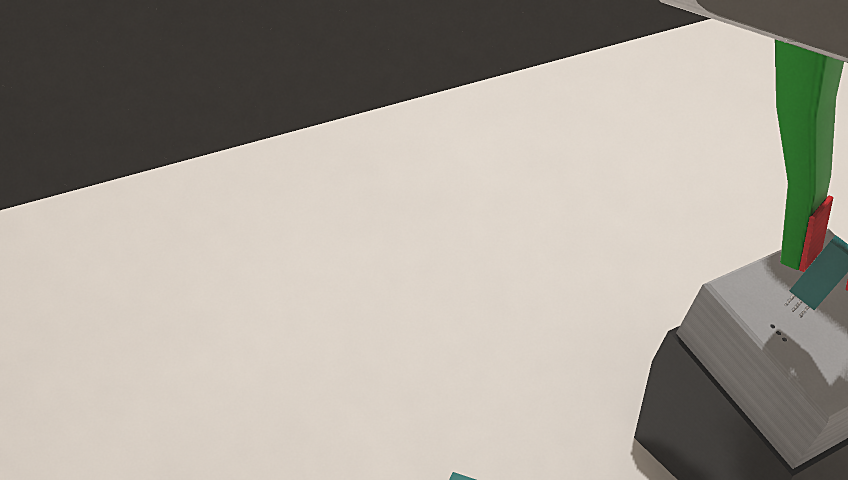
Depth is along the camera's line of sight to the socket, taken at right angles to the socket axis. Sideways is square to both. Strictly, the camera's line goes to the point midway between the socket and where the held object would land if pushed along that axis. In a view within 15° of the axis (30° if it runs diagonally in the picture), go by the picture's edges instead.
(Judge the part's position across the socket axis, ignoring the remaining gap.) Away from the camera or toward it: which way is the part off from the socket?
away
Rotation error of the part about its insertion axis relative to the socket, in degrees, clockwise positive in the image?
-18
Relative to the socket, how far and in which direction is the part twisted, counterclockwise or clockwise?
It's twisted 18° counterclockwise.
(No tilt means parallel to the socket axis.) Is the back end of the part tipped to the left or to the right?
right
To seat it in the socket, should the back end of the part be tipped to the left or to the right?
left
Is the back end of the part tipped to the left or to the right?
right
